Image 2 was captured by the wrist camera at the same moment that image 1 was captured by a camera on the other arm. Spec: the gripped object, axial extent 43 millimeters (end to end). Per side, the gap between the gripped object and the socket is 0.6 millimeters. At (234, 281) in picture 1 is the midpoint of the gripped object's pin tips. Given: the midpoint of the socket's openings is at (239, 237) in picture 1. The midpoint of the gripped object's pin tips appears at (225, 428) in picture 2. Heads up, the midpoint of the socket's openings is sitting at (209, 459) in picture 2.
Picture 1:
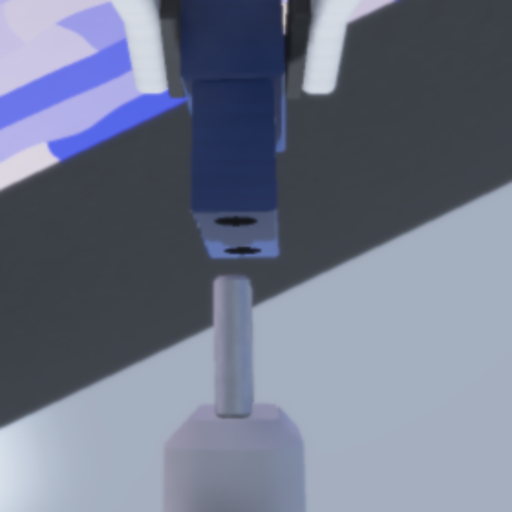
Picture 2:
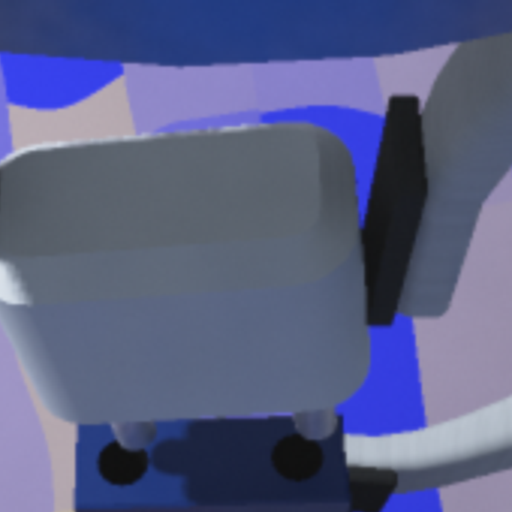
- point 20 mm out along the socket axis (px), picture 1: (241, 392)
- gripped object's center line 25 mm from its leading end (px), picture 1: (236, 487)
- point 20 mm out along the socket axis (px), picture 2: (202, 372)
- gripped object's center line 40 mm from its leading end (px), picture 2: (163, 214)
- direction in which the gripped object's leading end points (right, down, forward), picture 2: [0.16, 0.51, 0.84]
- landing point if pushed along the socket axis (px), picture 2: (227, 454)
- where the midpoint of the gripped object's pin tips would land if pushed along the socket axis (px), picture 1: (234, 234)
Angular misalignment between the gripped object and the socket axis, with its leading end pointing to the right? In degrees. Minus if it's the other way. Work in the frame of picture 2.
6
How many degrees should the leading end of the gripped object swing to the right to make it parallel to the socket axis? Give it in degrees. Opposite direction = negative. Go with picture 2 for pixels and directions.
-6
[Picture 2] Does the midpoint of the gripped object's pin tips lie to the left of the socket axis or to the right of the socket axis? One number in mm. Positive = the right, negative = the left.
2
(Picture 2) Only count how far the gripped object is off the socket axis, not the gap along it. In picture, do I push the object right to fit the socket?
No
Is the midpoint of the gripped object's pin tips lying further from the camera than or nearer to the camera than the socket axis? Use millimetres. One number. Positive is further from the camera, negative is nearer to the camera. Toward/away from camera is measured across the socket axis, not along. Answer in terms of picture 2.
1
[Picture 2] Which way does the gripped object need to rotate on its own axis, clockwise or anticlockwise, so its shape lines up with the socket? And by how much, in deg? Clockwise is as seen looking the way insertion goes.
anticlockwise, 1°
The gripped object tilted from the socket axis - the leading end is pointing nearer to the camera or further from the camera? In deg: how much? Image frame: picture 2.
0°
